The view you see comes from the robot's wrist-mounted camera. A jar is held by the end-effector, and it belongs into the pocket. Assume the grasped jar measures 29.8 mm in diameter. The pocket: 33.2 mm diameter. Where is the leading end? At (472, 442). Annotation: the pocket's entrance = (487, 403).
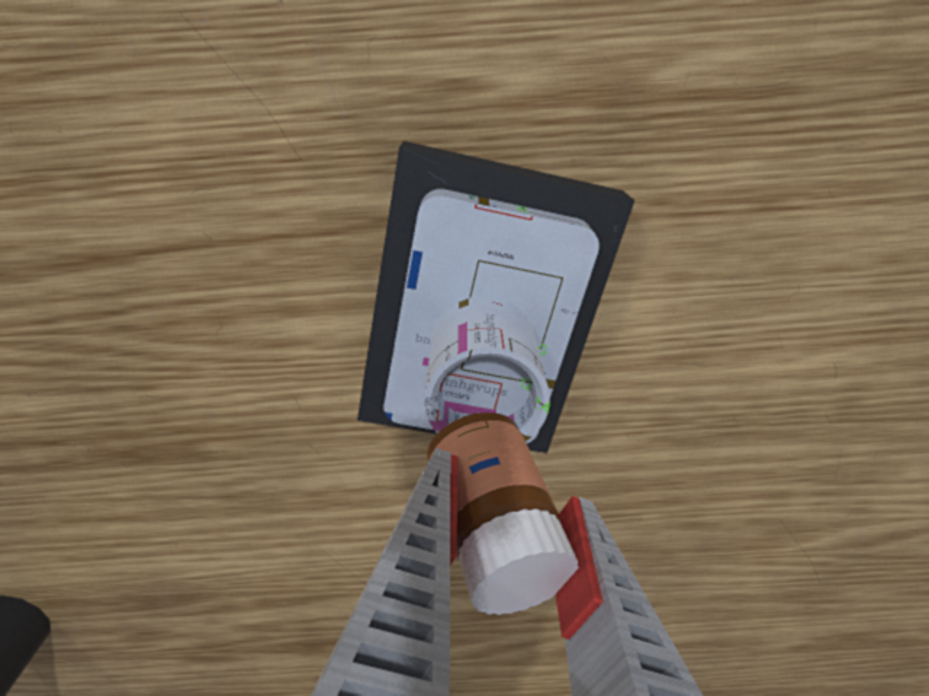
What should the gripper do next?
Swing the jar's back end 14.9 degrees to the left and 14.5 degrees toward the viewer, pivoting on its leading end. Shift the jar 5.3 mm to the right and 4.0 mm toward the viewer. Then push it straight in.
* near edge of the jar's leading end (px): (473, 413)
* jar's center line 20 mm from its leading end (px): (492, 494)
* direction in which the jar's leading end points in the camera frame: [-0.27, -0.63, 0.73]
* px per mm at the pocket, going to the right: 3.0
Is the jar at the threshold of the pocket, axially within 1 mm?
no
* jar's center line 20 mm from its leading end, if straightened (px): (473, 484)
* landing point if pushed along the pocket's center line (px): (471, 414)
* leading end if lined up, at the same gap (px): (488, 430)
